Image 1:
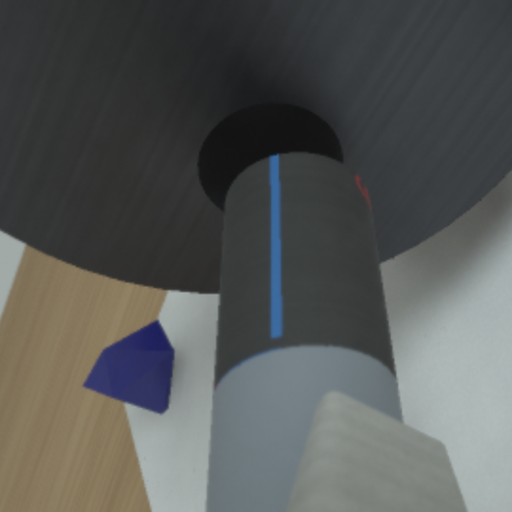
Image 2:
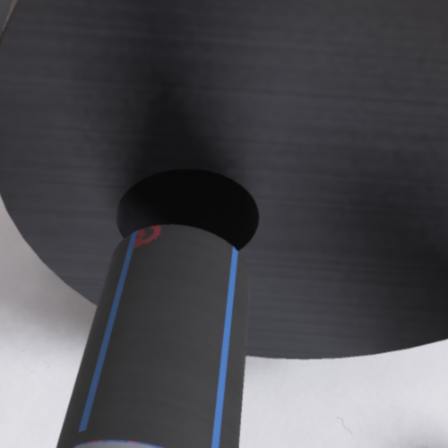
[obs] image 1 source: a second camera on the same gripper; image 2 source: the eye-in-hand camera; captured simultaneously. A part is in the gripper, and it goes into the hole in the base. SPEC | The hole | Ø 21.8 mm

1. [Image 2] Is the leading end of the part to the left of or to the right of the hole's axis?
left

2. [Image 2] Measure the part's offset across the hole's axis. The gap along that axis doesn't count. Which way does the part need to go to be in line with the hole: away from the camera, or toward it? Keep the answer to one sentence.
It needs to go toward the camera.

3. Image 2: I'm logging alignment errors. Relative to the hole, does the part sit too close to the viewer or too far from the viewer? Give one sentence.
It sits too far from the viewer.

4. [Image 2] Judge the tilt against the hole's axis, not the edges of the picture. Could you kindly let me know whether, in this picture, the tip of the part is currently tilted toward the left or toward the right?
The tip is tilted toward the right.

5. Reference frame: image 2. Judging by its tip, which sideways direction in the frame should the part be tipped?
Left

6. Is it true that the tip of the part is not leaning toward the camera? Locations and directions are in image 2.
Yes

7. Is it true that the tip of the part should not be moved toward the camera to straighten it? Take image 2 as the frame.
No
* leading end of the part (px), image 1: [299, 208]
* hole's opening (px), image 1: [272, 167]
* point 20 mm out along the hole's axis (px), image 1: [292, 252]
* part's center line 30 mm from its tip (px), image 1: [306, 378]
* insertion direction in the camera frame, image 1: [-0.27, -0.65, 0.71]
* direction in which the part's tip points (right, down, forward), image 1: [-0.14, -0.72, 0.68]
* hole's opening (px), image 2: [187, 220]
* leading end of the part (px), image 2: [180, 274]
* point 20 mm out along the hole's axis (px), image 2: [186, 332]
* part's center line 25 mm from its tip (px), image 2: [152, 426]
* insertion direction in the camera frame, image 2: [0.05, -0.71, 0.71]
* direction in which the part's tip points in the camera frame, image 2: [0.17, -0.64, 0.75]
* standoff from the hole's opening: 7.7 mm
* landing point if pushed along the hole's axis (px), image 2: [180, 235]
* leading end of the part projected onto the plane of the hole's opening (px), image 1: [291, 178]

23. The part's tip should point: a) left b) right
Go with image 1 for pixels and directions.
a

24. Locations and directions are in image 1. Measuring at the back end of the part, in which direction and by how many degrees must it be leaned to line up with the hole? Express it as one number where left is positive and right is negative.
-8°

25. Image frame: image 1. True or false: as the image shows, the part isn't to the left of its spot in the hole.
True

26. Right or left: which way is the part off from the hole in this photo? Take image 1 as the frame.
It's off to the right.

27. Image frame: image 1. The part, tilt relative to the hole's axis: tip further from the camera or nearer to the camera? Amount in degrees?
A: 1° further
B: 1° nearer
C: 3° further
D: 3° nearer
D

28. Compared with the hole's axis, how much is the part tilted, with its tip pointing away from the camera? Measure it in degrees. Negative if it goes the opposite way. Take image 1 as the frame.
-3
